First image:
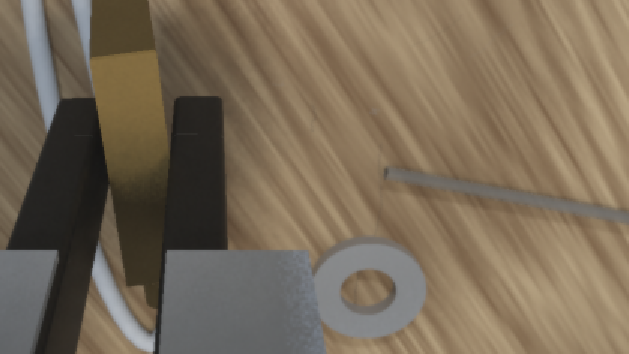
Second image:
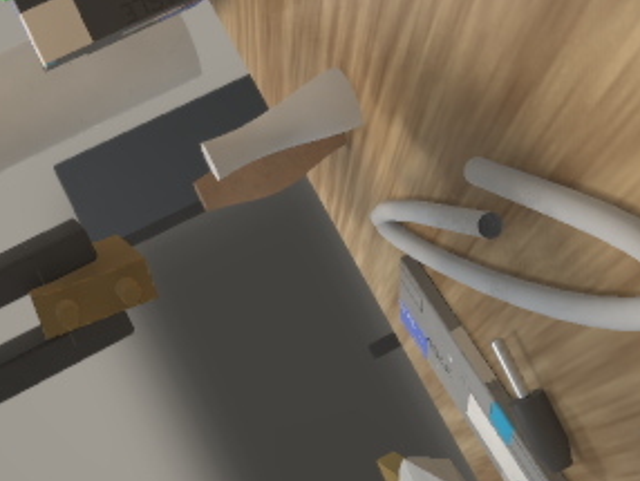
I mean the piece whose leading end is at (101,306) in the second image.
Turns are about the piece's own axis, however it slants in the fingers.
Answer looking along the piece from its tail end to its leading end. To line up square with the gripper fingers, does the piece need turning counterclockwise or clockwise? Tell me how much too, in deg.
clockwise, 7°
